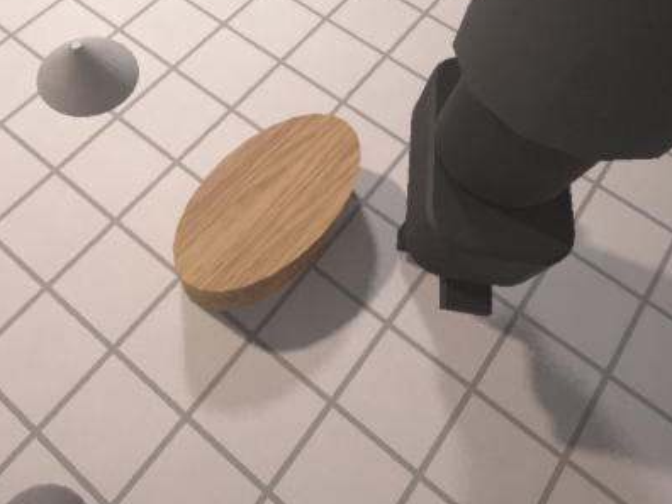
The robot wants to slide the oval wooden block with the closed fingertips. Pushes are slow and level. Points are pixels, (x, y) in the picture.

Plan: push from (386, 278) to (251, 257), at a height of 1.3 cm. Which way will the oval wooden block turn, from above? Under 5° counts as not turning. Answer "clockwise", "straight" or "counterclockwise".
clockwise

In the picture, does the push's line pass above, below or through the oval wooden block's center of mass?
Below it

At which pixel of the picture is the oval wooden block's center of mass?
(269, 210)

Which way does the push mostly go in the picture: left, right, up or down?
left
